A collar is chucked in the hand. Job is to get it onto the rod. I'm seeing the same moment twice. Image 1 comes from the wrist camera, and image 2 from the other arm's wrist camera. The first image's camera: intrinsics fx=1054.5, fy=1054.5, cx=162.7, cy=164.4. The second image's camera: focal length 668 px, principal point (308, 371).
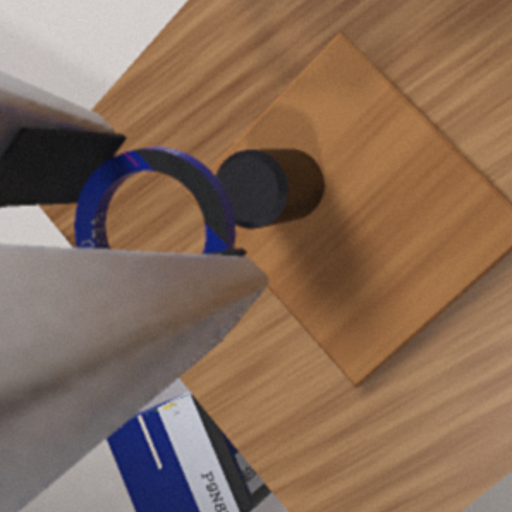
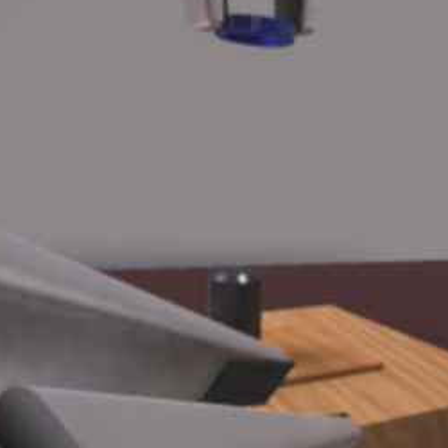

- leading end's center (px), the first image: (159, 227)
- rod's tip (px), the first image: (247, 189)
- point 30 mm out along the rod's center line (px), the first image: (186, 197)
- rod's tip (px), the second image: (234, 271)
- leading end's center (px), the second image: (254, 39)
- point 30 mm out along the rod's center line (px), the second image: (233, 167)
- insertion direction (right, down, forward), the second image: [-0.03, 0.95, 0.32]
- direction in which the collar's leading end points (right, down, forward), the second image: [-0.09, 0.96, 0.28]
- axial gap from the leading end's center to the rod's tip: 65 mm
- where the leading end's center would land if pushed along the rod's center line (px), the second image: (254, 266)
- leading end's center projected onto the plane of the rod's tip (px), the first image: (301, 202)

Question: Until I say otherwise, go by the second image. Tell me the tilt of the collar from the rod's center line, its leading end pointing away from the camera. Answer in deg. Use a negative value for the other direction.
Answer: -2.0

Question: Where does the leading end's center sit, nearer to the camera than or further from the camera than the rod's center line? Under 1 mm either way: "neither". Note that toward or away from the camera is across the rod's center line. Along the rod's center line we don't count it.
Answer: further

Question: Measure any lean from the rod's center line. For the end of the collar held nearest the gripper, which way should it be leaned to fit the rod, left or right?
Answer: left

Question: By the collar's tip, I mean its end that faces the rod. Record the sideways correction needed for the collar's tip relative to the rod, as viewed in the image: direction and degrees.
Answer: Right, 3.6°
